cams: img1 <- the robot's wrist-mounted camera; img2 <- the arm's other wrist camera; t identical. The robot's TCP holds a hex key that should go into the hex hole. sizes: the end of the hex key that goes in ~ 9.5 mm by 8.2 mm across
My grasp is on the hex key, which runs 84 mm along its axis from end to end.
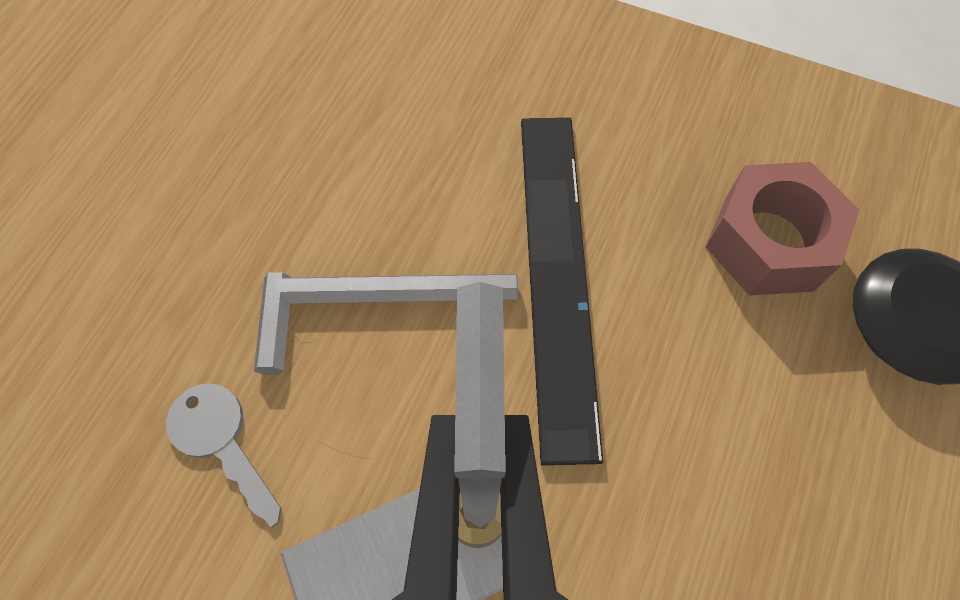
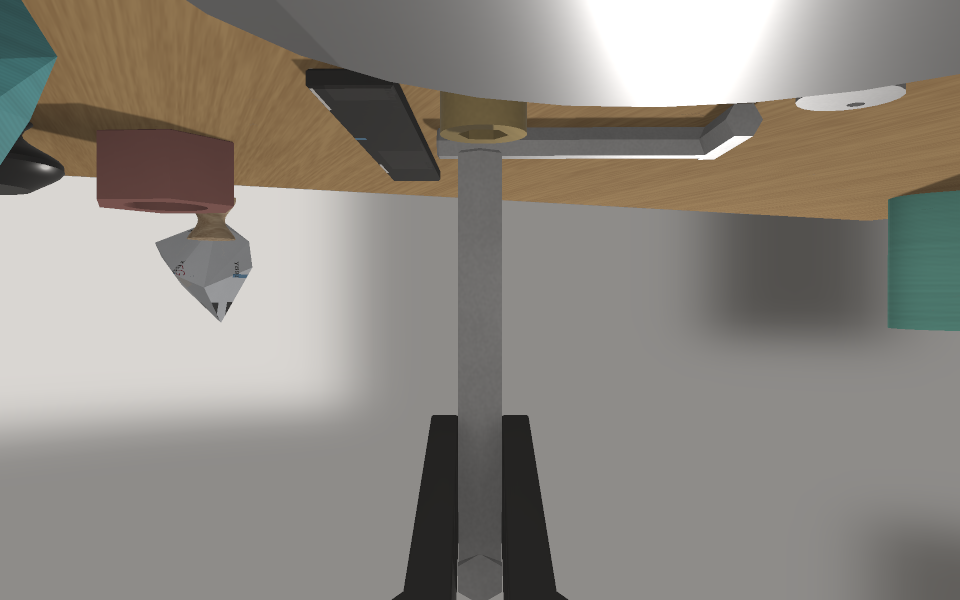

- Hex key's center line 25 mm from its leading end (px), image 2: (480, 283)
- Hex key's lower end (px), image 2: (480, 152)
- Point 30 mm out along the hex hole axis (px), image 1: (477, 495)
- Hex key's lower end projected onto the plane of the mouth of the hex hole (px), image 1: (480, 511)
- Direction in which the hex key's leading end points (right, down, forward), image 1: [0.00, 0.40, 0.92]

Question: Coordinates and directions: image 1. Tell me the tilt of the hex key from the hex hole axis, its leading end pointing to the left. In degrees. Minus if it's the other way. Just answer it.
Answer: 0
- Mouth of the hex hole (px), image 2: (483, 134)
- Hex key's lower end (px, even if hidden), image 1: (480, 509)
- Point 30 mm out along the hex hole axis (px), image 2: (483, 292)
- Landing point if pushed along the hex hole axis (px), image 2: (480, 135)
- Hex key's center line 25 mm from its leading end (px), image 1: (480, 495)
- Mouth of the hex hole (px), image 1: (477, 512)

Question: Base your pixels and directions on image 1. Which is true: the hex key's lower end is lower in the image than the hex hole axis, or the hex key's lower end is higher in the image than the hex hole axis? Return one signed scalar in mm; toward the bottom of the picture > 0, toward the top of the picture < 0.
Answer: -0.3

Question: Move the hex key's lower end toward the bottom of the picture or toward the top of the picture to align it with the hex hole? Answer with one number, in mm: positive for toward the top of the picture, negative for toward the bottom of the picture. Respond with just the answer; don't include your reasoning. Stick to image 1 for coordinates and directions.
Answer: -0.3
